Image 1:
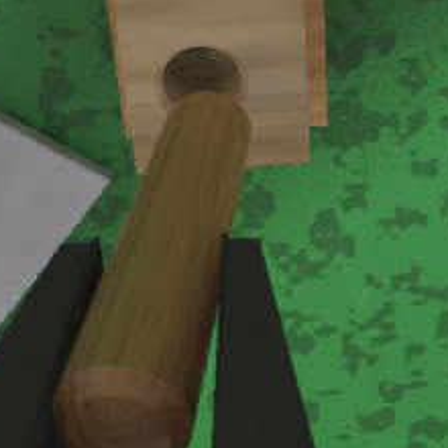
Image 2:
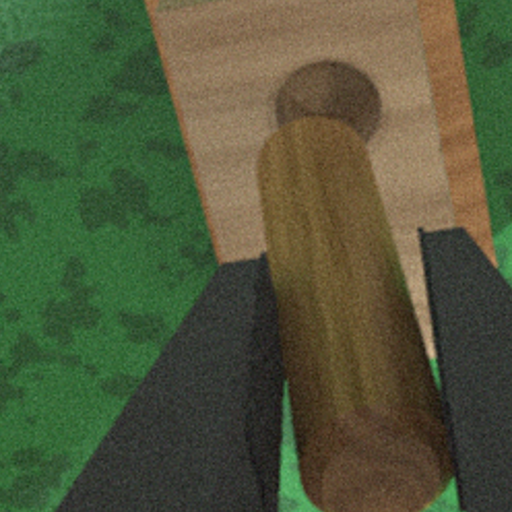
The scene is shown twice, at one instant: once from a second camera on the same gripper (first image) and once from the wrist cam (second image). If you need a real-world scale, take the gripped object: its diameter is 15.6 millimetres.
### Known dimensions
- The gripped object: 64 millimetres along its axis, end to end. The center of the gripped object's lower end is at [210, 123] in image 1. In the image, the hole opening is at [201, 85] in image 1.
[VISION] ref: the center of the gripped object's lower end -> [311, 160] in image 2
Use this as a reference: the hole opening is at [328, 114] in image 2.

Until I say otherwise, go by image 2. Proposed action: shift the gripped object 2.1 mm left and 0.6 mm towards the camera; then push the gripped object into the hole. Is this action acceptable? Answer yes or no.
No. That move goes the wrong way. Tilt the gripped object's rear end 7° left, pivoting on its tip. Shift the gripped object 2.1 mm right and 0.6 mm towards the camera. Then guide it straight in.

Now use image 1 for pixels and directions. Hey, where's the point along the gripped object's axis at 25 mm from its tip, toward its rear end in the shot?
[184, 209]

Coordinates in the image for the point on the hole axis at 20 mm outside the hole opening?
[196, 144]

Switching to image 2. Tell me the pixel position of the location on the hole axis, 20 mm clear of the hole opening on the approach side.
[326, 177]

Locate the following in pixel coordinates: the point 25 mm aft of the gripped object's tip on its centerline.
[333, 259]

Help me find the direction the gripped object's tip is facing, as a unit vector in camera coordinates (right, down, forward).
[-0.10, -0.51, 0.86]

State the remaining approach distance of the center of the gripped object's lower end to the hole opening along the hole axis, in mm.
14.0 mm

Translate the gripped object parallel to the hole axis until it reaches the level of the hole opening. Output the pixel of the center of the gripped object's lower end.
[313, 117]

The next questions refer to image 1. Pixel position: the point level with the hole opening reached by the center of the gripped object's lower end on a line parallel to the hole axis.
[212, 84]

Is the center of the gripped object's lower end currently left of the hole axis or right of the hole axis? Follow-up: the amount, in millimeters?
2.2 mm right

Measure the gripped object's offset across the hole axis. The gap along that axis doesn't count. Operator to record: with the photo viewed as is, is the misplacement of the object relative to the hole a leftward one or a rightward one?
Rightward
